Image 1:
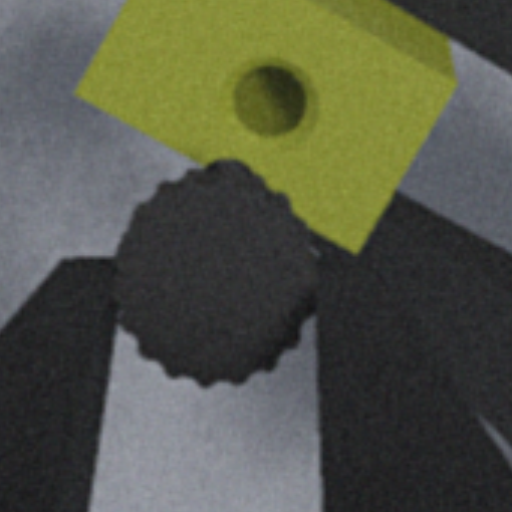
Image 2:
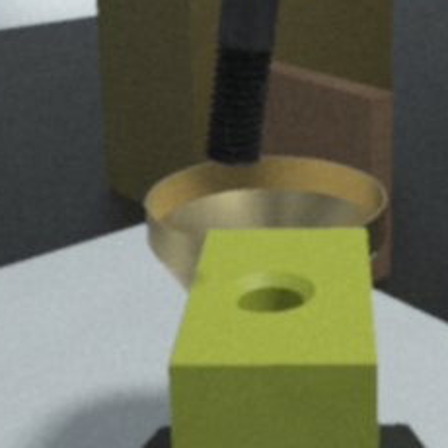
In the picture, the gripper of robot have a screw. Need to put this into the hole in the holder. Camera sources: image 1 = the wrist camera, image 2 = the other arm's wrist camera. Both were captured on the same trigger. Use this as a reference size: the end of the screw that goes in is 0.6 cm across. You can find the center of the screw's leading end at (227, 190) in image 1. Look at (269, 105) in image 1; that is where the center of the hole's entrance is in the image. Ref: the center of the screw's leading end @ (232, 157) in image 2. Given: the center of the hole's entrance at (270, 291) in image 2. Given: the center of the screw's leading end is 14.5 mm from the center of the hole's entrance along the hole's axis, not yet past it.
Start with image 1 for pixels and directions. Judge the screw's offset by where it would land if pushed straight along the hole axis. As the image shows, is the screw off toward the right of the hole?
No

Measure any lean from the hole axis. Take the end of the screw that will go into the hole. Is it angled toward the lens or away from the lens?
Away from the lens

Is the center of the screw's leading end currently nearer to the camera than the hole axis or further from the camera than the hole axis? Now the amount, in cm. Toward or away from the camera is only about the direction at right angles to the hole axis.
0.30 cm further

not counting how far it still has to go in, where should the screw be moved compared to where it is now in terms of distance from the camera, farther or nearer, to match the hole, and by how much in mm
nearer, 3.0 mm

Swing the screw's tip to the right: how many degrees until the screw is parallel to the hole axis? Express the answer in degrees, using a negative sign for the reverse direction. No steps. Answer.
1.4

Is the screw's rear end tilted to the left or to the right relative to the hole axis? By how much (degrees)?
1.4° right
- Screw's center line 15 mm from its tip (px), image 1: (220, 241)
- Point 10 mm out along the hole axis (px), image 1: (262, 143)
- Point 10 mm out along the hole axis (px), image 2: (267, 202)
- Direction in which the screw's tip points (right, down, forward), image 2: [-0.13, 0.97, 0.23]
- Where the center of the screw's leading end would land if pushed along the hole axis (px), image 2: (237, 286)
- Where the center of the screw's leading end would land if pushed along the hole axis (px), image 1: (241, 130)
